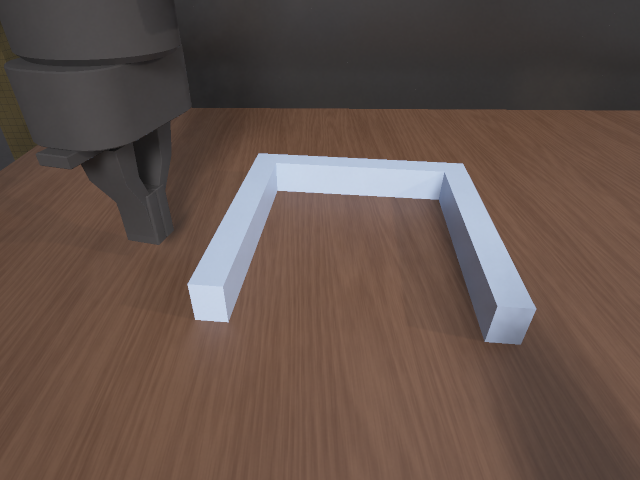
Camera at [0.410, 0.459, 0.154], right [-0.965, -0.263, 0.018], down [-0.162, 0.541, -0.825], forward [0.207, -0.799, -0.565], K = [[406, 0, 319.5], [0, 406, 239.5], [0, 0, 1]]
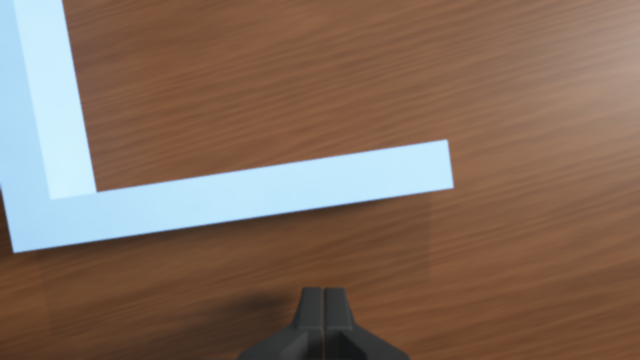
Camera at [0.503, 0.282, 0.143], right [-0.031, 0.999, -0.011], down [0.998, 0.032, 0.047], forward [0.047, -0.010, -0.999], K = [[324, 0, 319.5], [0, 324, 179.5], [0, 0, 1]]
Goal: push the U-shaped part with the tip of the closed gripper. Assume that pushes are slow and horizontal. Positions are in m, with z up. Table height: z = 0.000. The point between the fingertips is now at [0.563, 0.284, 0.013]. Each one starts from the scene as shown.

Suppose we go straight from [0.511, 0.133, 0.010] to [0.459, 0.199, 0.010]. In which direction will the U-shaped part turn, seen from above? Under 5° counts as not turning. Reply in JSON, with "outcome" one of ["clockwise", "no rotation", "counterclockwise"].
{"outcome": "no rotation"}

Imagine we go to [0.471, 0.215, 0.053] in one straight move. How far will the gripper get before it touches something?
All the way

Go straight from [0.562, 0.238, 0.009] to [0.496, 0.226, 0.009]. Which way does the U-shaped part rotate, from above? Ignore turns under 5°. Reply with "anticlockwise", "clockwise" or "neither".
neither

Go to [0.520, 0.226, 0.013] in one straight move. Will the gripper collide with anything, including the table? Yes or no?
Yes

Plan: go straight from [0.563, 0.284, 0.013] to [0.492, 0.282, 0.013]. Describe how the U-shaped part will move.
It slides, and turns counterclockwise by about 10° (seen from above).
